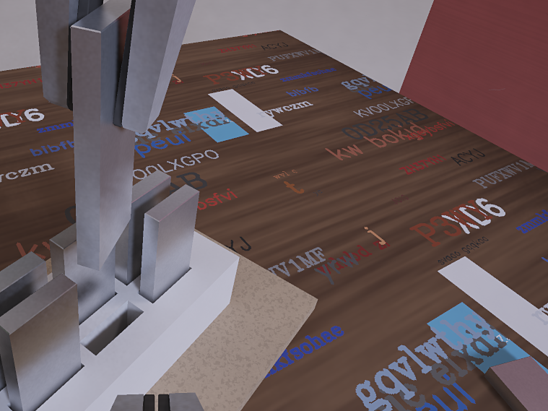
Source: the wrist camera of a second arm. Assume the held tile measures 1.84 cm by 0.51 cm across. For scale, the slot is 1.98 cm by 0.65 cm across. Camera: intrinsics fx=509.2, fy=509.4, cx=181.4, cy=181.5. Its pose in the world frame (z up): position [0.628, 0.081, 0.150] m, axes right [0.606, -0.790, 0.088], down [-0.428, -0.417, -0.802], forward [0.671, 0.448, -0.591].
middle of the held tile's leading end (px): (105, 240)
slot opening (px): (112, 326)
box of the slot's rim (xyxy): [78, 300, 144, 355]
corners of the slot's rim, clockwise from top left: (78, 342), (127, 300), (144, 311), (95, 355)
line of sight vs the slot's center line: 38°
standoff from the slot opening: 39.0 mm
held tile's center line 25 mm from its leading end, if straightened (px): (105, 149)
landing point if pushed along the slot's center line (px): (105, 344)
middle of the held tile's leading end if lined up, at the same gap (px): (113, 223)

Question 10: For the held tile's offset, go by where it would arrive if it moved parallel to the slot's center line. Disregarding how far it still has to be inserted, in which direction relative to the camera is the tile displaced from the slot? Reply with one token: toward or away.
toward

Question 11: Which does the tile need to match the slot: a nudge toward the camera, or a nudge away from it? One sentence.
It needs a nudge away from the camera.

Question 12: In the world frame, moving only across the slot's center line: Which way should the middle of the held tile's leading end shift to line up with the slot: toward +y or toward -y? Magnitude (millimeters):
+y, 2.8 mm

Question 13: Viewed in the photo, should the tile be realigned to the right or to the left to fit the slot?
Right

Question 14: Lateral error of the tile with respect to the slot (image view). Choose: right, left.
Left

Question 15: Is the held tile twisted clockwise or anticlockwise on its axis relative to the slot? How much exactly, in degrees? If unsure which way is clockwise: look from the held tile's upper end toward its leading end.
anticlockwise, 21°

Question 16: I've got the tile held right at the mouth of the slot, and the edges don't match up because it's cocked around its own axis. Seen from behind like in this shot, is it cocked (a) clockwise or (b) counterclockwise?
b

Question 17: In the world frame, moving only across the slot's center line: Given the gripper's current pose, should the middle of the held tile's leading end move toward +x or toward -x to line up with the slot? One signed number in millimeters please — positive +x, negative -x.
5.7

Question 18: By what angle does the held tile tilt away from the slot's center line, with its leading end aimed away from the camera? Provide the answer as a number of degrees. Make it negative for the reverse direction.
1

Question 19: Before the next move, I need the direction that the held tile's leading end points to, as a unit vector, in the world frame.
[0.00, 0.02, -1.00]

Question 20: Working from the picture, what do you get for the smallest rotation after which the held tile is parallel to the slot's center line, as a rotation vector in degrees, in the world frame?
[-1, 0, 0]
